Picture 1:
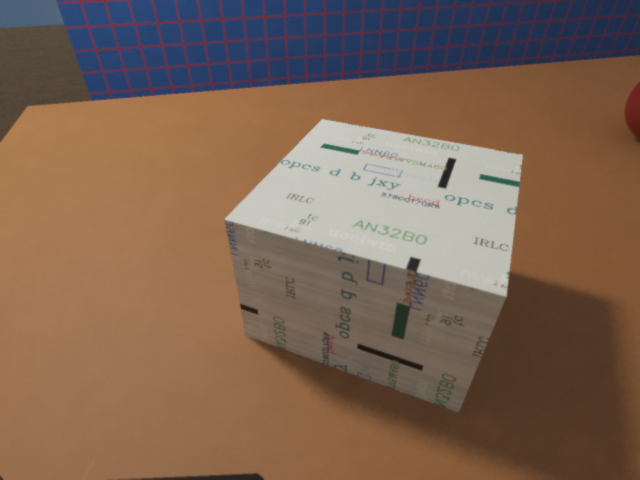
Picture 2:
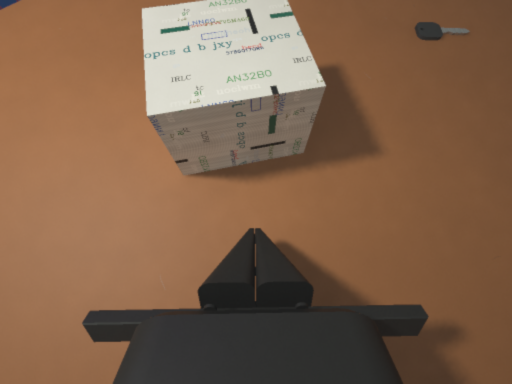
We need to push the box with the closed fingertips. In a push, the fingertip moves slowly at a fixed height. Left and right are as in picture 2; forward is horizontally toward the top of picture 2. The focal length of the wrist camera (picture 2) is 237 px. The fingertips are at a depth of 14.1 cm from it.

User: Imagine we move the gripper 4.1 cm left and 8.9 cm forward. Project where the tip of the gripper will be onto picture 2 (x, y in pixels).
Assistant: [200, 118]

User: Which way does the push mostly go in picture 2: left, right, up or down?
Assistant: up

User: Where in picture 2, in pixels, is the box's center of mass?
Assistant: [230, 87]

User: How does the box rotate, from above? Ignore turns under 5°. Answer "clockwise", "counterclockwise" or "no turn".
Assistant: clockwise
